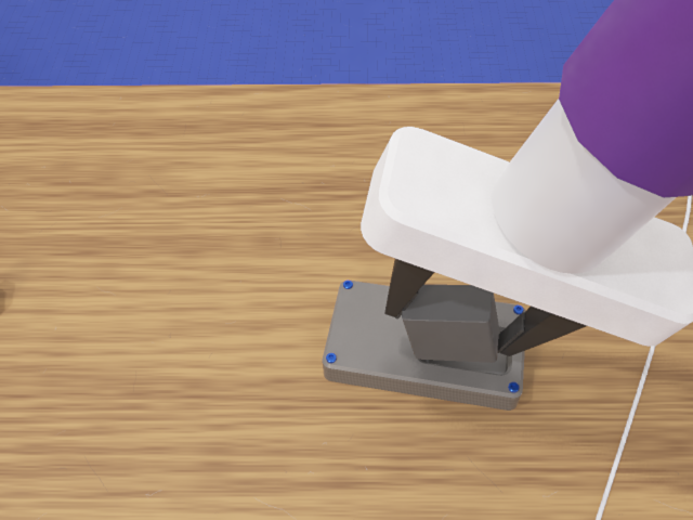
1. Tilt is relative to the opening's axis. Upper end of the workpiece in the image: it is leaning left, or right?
left
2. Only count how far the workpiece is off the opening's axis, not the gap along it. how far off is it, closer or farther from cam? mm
closer, 5.7 mm
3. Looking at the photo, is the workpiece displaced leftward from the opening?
Yes
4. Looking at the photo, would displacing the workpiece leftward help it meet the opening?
No
